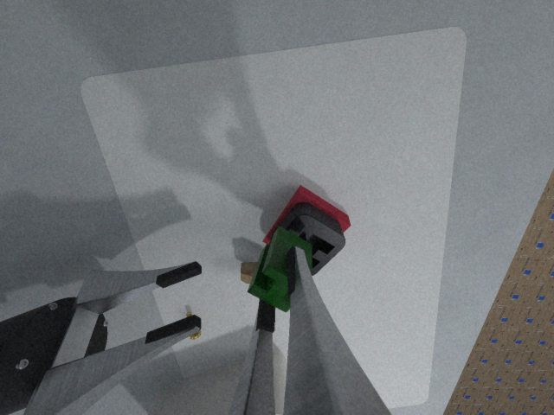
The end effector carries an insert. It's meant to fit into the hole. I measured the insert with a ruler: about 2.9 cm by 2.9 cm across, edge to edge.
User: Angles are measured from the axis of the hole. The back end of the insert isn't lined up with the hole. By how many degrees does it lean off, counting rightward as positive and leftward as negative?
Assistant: -3°
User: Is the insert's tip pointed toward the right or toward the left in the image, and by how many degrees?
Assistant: Toward the right, 3°
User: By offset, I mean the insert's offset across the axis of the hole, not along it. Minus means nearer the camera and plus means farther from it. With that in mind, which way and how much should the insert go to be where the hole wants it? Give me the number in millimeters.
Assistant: +11.6 mm
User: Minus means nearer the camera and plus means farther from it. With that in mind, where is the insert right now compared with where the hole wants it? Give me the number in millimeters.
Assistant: -11.6 mm
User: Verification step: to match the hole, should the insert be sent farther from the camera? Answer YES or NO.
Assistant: YES
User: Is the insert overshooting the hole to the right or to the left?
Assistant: left
